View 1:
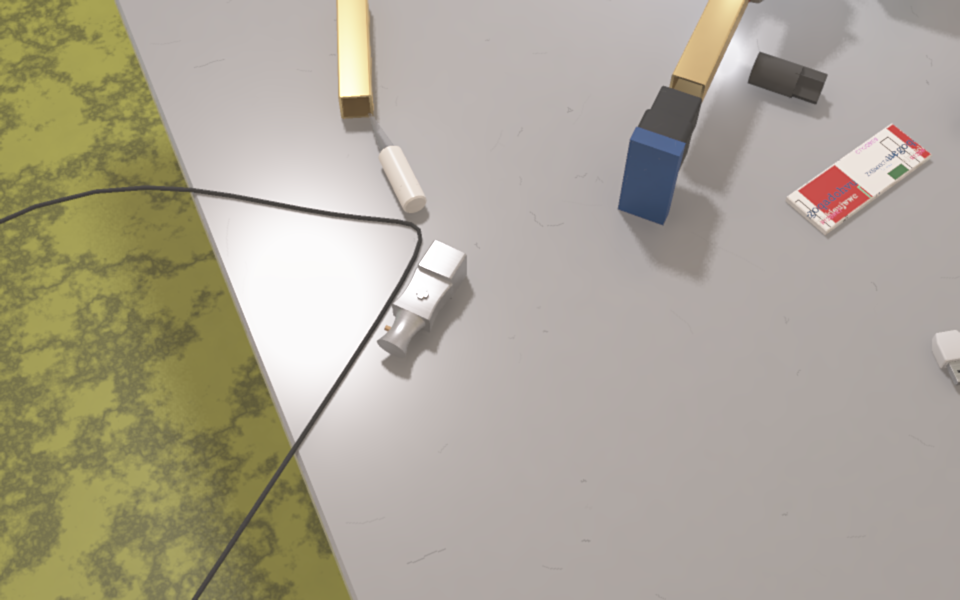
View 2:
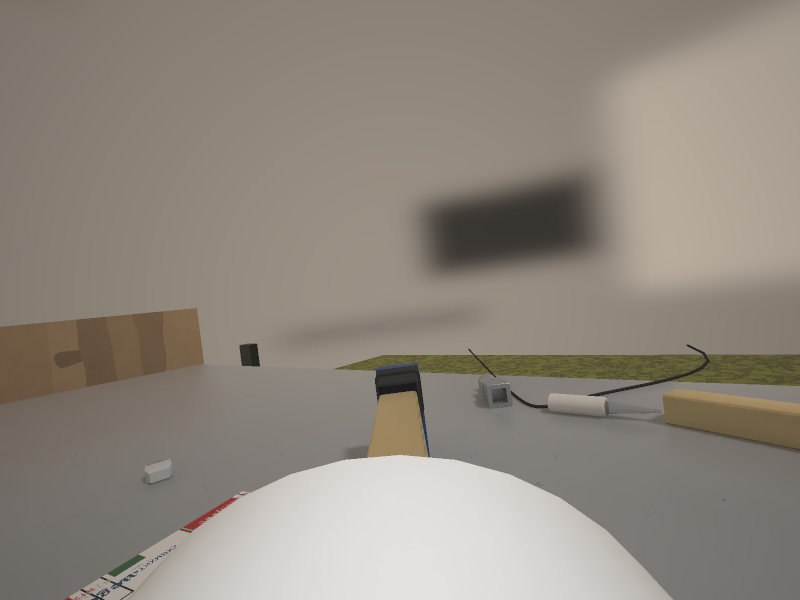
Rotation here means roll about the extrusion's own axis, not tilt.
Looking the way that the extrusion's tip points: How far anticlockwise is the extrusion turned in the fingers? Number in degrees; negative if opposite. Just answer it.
7
